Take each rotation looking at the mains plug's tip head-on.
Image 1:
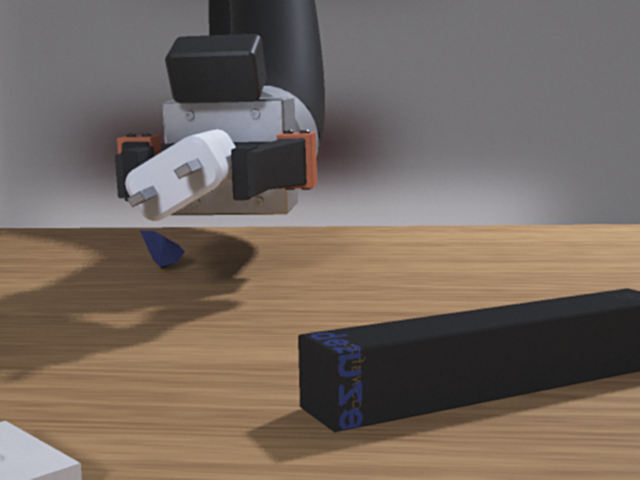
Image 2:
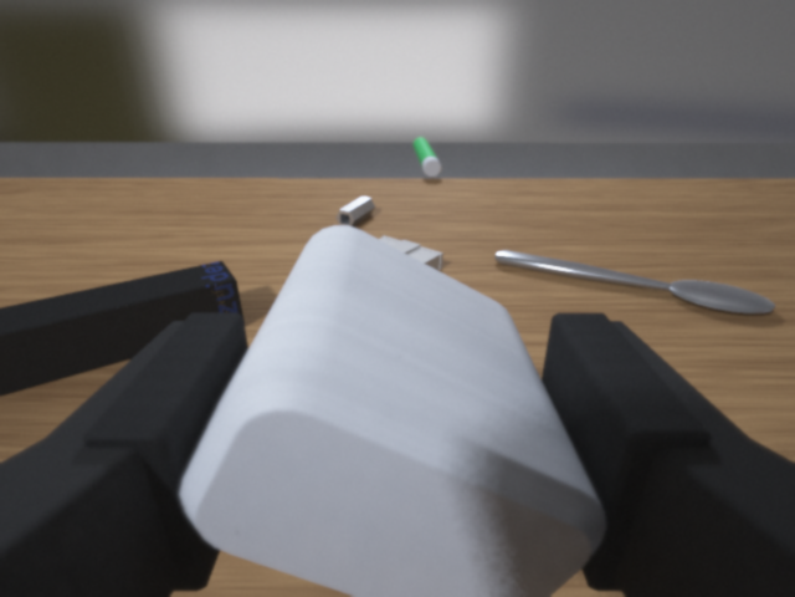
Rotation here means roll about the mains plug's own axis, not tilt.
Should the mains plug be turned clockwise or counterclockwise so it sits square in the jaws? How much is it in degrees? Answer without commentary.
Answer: Clockwise, 29°
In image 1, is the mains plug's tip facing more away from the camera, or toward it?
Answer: Toward
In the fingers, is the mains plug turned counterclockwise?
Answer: Yes
